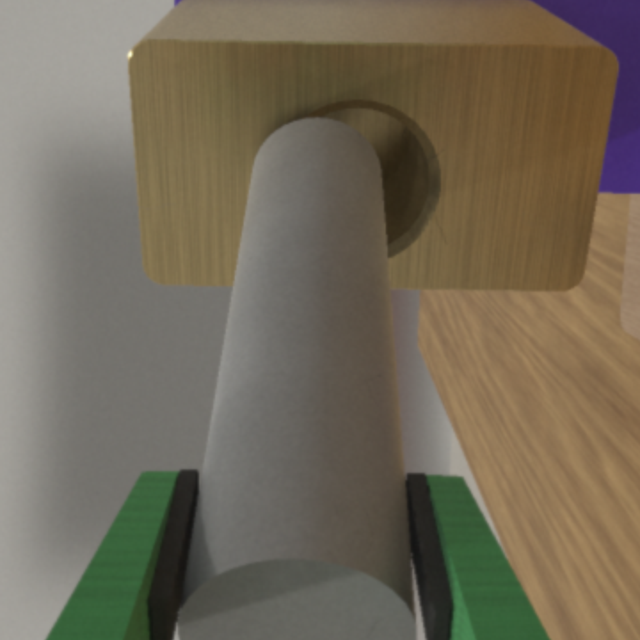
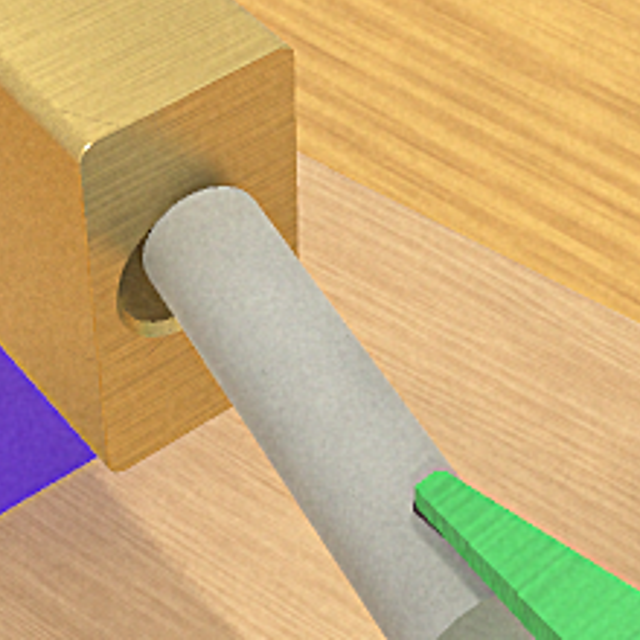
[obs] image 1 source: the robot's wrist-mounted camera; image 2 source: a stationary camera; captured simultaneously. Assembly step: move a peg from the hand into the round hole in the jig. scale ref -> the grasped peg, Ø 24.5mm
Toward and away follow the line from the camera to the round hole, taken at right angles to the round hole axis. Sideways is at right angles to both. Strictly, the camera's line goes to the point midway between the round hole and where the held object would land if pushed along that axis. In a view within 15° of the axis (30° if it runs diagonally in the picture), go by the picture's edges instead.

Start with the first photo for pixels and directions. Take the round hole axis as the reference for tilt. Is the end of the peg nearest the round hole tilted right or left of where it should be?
right
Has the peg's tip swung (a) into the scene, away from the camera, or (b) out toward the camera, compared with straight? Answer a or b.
b
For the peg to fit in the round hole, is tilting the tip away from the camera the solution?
Yes
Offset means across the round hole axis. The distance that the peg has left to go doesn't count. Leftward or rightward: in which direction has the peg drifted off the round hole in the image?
Leftward
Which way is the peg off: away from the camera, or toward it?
toward
